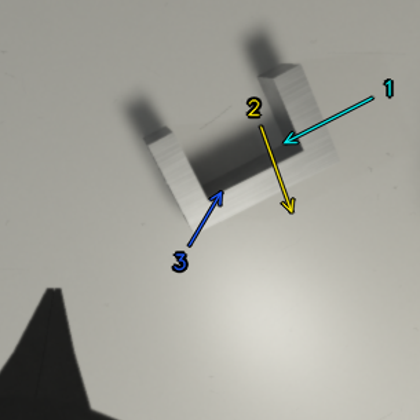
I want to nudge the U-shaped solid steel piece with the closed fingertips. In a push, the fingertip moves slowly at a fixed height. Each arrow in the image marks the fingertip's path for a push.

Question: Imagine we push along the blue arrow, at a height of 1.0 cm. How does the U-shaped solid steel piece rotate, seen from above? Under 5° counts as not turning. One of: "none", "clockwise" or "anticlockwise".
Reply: clockwise
